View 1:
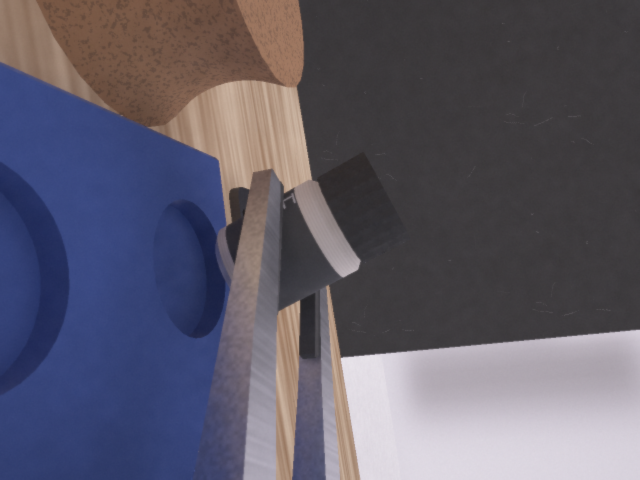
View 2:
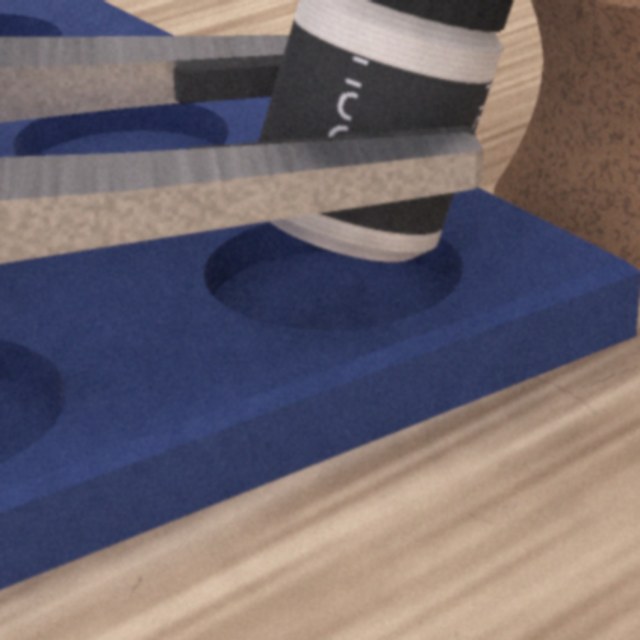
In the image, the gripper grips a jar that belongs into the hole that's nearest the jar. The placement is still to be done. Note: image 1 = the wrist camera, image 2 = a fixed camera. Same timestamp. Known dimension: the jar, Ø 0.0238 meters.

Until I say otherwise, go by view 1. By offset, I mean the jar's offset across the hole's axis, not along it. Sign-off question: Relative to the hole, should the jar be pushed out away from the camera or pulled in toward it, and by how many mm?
In toward the camera, 5.6 mm
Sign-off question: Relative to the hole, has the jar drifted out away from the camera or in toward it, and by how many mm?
Out away from the camera, 5.6 mm
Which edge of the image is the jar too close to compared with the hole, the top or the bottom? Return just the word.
bottom
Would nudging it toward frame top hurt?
No
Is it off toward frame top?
No
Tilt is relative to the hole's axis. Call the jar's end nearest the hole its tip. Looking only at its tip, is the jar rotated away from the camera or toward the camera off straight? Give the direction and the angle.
Toward the camera, 5°
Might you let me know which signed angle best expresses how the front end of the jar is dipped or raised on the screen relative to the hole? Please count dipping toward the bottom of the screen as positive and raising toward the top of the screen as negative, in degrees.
+19°
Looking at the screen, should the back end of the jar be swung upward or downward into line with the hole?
downward
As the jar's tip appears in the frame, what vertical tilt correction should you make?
Tip tilted up
